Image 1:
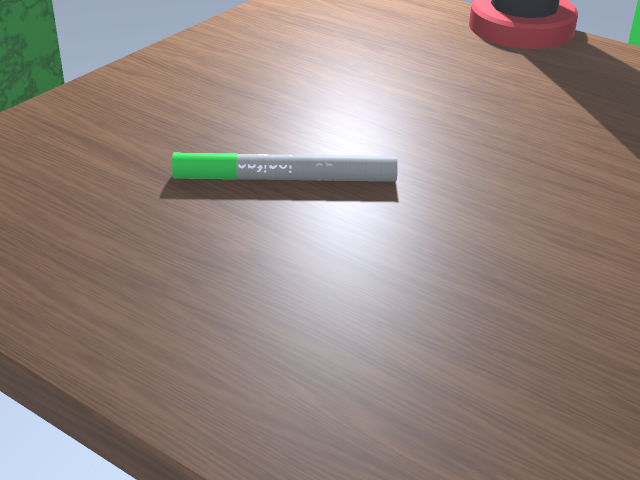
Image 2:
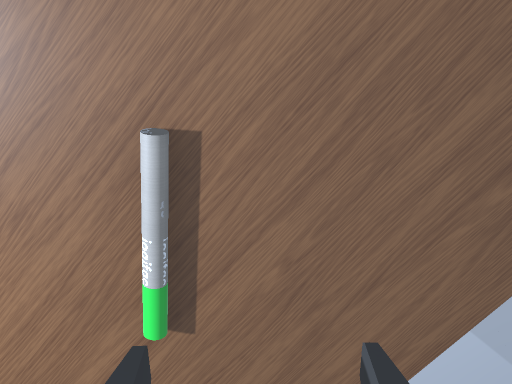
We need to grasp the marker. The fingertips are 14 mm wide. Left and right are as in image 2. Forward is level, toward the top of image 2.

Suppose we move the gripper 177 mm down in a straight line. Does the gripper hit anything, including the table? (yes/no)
yes
